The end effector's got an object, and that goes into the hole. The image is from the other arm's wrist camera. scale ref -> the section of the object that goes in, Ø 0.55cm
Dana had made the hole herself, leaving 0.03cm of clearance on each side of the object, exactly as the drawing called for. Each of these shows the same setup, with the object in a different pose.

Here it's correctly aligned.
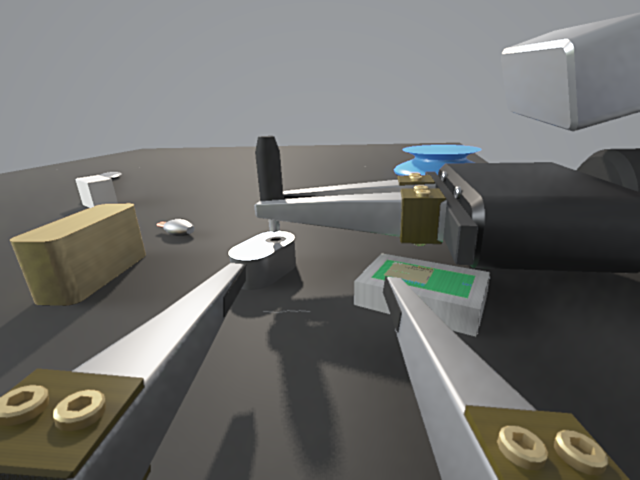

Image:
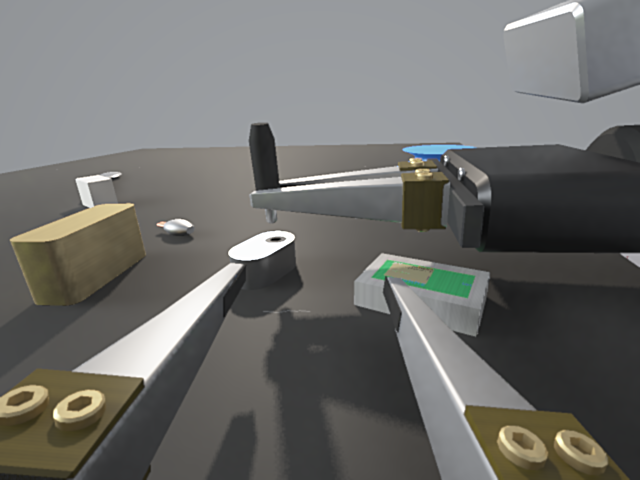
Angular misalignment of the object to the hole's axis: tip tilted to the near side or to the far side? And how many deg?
5 degrees to the far side

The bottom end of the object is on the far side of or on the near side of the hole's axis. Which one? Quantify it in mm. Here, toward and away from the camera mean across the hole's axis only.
2.8 mm to the near side
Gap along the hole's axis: 10.7 mm

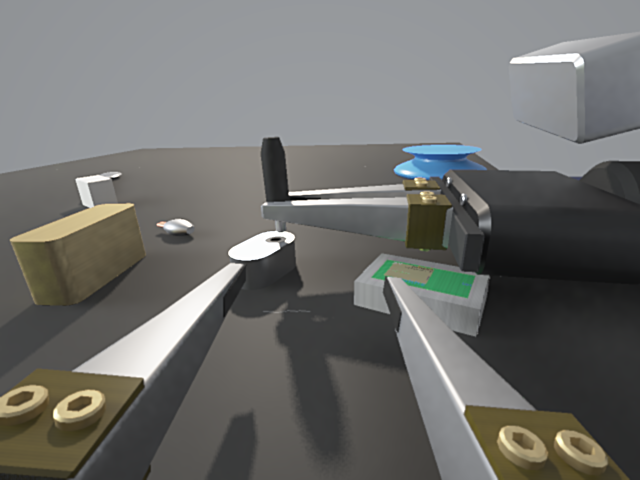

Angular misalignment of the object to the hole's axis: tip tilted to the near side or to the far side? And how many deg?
1 degree to the near side

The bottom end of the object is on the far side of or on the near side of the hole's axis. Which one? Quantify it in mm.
0.4 mm to the far side
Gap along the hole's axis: 3.8 mm

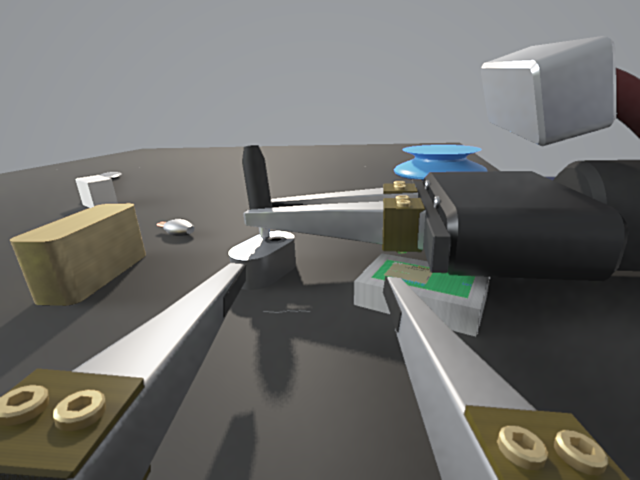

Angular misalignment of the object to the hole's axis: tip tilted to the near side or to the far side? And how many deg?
15 degrees to the near side

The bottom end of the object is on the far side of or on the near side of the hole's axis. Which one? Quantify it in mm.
1.8 mm to the far side
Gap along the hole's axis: 0.7 mm

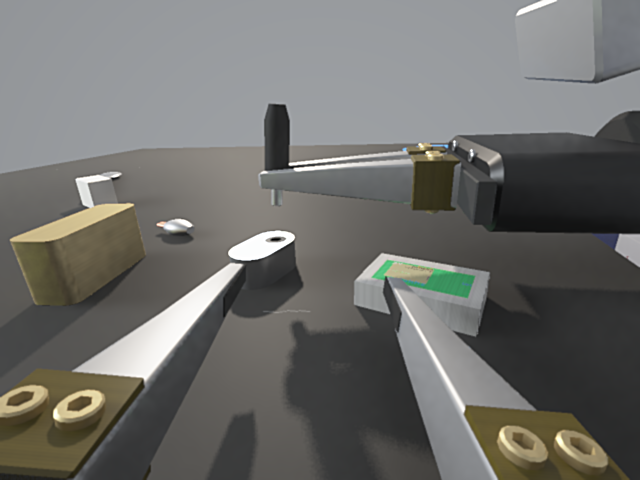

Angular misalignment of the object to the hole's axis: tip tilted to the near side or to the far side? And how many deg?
2 degrees to the far side

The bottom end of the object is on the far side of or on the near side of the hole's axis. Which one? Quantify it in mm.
1.1 mm to the near side
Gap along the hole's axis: 18.6 mm

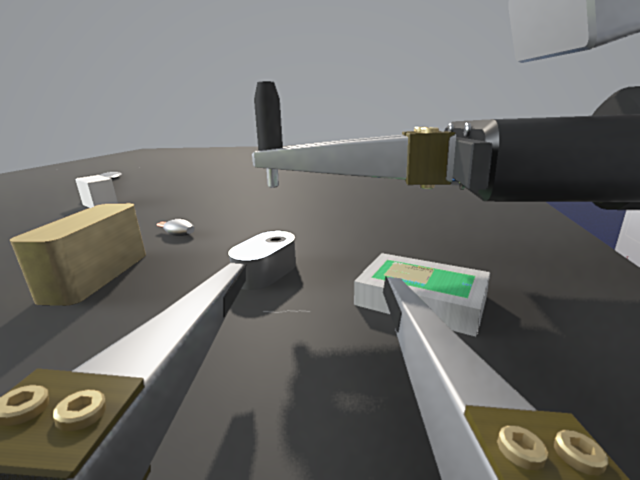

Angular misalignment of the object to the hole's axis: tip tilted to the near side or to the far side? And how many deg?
3 degrees to the near side

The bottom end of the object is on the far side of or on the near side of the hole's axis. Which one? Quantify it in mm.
0.4 mm to the near side
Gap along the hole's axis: 27.8 mm

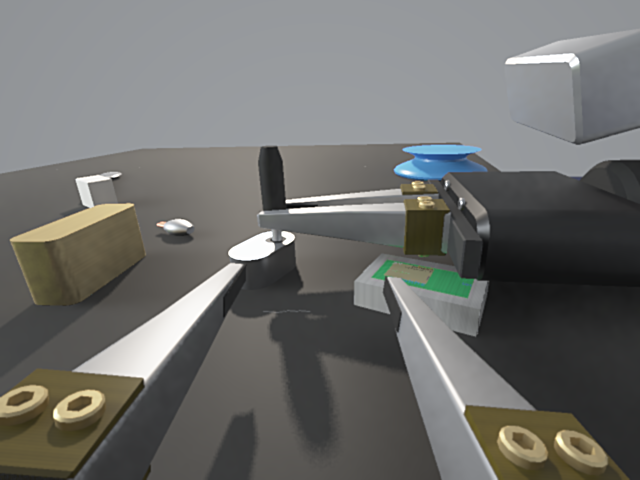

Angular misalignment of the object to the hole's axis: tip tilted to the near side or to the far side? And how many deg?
0 degrees

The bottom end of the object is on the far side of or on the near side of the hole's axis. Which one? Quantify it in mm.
2.3 mm to the near side
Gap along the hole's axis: 0.1 mm

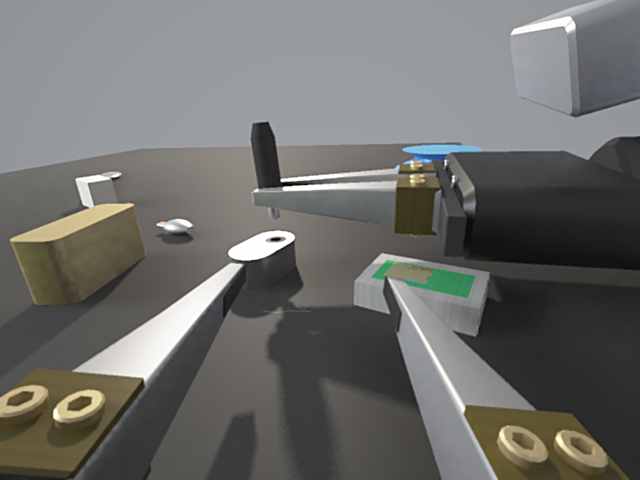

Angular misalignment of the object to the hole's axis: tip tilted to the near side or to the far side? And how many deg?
5 degrees to the near side

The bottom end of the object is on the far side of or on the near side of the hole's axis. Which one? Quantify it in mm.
1.5 mm to the far side
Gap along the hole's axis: 10.8 mm
